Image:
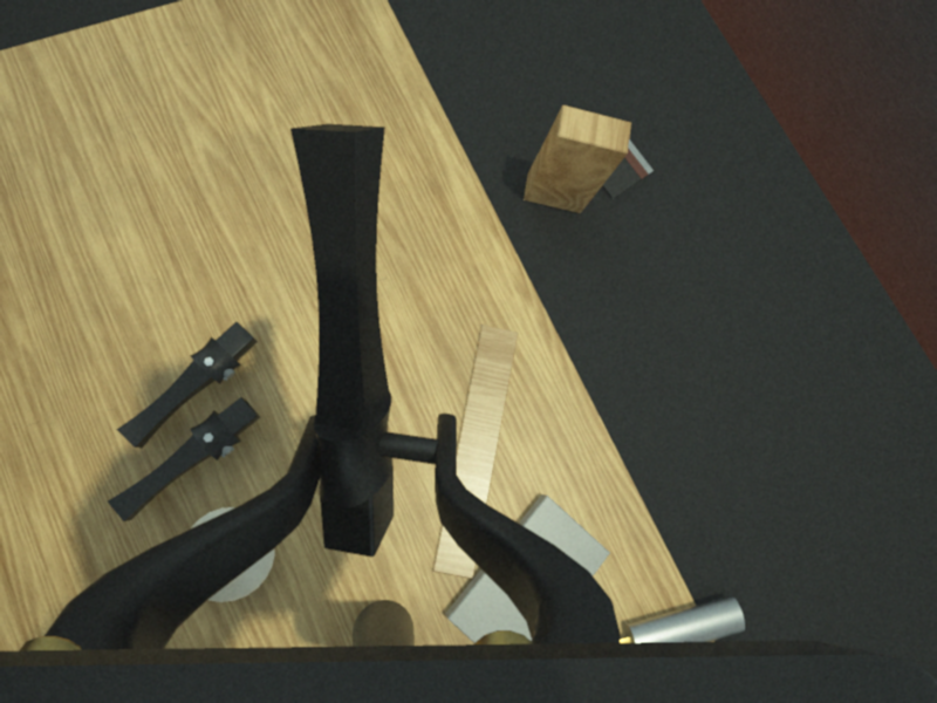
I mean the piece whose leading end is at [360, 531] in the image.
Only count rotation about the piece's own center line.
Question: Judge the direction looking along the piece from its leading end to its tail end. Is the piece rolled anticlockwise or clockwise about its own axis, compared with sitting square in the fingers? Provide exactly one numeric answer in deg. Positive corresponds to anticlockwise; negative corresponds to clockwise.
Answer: 12
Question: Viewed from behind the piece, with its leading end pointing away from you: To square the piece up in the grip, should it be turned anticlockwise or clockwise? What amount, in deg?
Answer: 12° anticlockwise
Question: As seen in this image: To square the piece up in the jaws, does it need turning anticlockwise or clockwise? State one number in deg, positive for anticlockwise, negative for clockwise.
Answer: 12
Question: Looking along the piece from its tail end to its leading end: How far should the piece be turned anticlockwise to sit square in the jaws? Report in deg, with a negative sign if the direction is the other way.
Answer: 12
